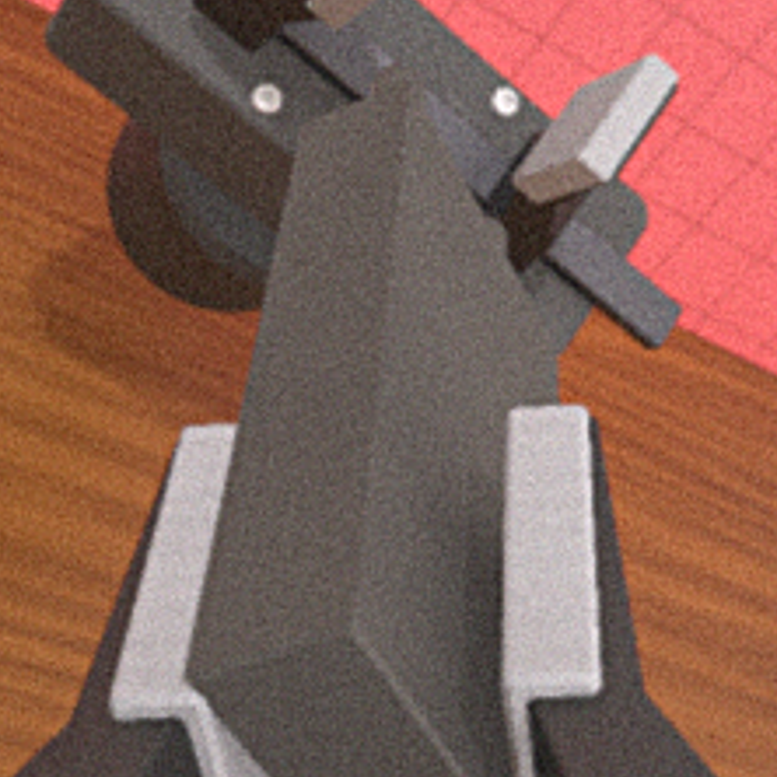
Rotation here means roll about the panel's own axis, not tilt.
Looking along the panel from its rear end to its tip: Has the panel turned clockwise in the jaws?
no

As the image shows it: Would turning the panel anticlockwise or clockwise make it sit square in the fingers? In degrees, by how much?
20 deg clockwise

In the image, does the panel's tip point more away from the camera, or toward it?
away

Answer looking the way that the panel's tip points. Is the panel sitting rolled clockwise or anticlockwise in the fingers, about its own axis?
anticlockwise
